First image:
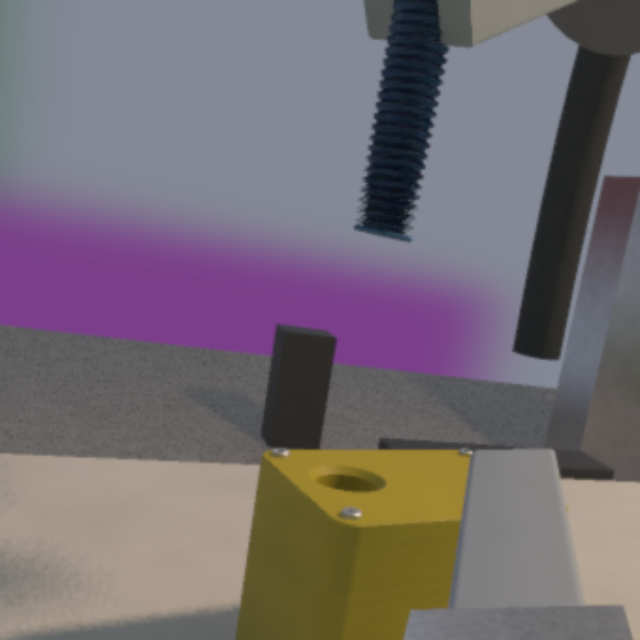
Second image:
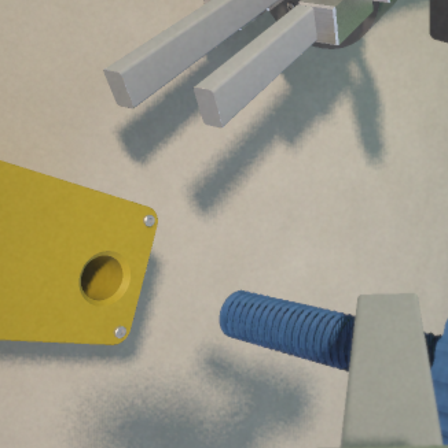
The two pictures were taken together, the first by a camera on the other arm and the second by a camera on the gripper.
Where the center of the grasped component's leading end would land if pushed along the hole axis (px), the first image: [342, 475]
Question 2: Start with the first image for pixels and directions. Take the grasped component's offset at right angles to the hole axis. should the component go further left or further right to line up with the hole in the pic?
further right
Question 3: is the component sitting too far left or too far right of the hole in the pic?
too far left
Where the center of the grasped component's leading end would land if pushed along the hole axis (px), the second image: [106, 283]
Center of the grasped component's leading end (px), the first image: [382, 236]
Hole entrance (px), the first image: [347, 478]
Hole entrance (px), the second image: [105, 278]
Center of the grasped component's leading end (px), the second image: [236, 313]
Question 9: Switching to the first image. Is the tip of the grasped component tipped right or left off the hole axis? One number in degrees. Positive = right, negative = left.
-1
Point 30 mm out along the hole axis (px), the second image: [159, 290]
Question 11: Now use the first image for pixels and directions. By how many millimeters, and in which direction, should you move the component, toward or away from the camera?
1 mm toward the camera
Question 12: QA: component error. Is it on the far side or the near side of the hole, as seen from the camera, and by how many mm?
Far side, 1 mm
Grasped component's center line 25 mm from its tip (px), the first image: [400, 137]
